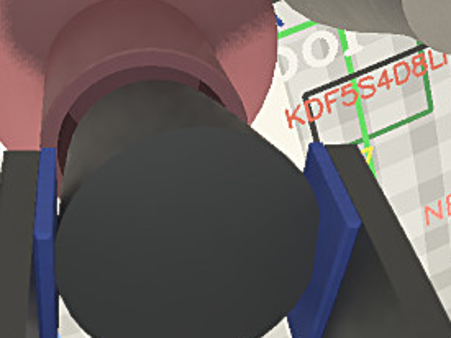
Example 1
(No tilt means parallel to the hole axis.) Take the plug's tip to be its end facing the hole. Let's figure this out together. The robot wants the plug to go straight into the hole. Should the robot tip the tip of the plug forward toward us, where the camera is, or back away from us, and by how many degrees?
Forward toward us, 8 degrees.
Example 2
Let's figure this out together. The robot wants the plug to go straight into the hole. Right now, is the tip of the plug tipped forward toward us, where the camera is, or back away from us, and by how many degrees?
Back away from us, 8 degrees.
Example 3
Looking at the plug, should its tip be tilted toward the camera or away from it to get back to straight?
toward
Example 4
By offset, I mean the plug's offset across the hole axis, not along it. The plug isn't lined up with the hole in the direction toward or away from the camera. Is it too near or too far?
Too near
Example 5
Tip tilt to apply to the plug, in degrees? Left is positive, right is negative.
-3°
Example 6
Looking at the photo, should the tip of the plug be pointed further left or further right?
It should be pointed further right.
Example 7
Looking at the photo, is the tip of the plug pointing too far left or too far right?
It's pointing too far left.
